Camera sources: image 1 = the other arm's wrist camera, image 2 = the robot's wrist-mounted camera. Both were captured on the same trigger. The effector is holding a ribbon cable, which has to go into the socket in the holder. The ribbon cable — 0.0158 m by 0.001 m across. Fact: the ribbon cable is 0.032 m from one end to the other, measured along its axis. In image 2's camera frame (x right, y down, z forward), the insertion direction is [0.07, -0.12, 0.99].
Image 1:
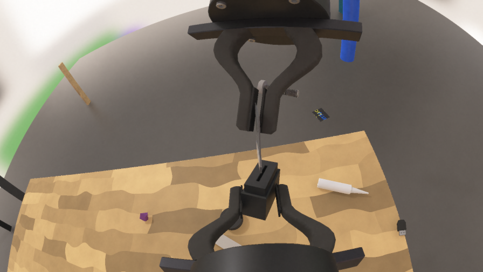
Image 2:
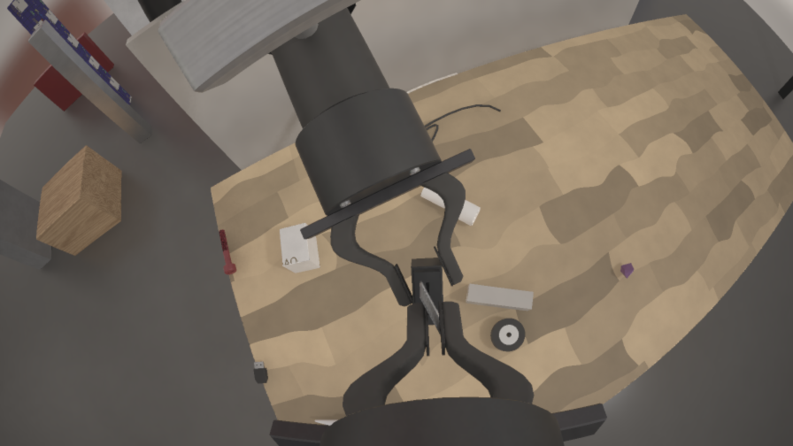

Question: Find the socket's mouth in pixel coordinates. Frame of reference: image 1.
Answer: [262, 172]

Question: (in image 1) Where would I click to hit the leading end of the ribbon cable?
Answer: [259, 163]

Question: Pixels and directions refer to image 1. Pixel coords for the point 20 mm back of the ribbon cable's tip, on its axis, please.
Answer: [258, 131]

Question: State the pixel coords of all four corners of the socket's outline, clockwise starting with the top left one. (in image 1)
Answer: [265, 165], [267, 165], [258, 181], [256, 180]

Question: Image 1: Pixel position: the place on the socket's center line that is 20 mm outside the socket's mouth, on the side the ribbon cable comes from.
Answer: [262, 142]

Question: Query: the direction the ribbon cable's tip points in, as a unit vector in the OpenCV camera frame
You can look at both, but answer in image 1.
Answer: [0.08, 0.85, 0.52]

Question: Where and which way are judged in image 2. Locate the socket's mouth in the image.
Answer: [428, 299]

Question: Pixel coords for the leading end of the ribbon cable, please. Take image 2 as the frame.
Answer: [428, 296]

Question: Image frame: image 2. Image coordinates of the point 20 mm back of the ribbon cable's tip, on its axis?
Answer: [430, 307]

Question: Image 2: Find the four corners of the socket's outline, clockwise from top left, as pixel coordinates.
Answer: [425, 283], [428, 282], [430, 315], [427, 315]

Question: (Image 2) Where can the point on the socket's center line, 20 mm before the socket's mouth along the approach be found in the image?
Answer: [429, 315]

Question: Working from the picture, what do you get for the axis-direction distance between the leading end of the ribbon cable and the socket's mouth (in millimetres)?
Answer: 9.2 mm

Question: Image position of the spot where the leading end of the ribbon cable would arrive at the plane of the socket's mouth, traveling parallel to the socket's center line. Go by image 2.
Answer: [428, 290]

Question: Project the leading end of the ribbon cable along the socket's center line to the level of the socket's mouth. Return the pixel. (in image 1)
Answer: [259, 177]

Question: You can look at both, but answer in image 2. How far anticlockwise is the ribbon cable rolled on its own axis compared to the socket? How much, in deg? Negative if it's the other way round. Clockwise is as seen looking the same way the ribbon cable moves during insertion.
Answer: 25

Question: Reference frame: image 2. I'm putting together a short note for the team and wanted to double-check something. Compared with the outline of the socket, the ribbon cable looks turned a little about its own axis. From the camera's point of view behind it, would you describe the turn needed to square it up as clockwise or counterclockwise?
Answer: Clockwise

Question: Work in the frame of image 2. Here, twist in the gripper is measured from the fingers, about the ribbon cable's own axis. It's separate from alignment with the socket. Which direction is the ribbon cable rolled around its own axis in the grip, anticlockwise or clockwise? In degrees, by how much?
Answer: anticlockwise, 25°

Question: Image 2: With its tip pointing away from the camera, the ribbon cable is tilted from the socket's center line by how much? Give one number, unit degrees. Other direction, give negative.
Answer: 6

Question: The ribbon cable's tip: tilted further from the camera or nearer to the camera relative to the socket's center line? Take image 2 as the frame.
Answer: further

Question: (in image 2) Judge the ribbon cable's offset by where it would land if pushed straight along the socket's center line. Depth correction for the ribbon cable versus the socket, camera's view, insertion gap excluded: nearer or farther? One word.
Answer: farther

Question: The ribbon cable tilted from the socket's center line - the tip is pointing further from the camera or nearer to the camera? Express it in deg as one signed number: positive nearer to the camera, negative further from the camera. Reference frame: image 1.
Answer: -6
